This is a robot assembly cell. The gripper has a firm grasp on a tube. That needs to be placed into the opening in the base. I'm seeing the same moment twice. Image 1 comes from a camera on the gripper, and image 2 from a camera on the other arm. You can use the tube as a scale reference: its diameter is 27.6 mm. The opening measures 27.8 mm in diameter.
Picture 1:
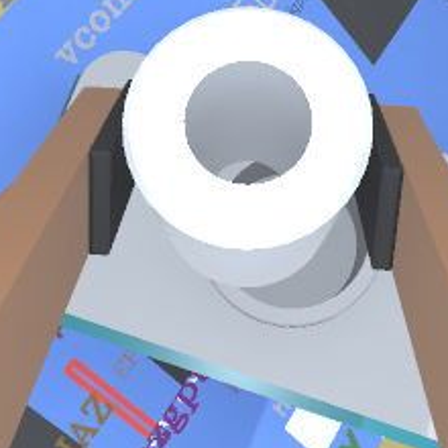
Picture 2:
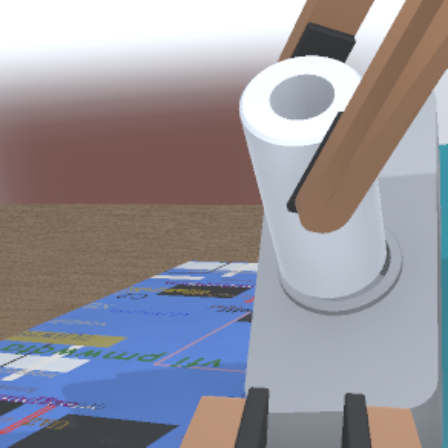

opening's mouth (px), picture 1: [292, 228]
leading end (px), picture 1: [247, 202]
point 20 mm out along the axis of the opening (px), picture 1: [299, 210]
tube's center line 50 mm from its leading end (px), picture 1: [248, 125]
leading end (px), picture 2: [332, 255]
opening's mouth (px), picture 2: [339, 260]
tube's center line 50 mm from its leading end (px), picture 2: [303, 103]
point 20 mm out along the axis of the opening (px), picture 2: [329, 208]
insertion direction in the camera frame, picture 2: [0.12, 0.53, 0.84]
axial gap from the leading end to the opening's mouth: 0.0118 m
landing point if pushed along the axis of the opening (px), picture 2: [338, 284]
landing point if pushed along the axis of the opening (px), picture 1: [247, 214]
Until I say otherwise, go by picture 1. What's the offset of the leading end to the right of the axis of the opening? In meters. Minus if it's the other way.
-0.0081
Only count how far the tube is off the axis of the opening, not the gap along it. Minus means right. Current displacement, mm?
8.1 mm
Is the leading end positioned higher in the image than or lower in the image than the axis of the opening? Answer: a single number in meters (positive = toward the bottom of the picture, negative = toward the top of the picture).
-0.0025
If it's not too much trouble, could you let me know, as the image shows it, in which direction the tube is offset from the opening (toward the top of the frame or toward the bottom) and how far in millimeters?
Toward the top of the frame, 2.5 mm
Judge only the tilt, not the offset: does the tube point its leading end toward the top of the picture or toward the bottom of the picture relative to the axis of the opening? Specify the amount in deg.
0 degrees
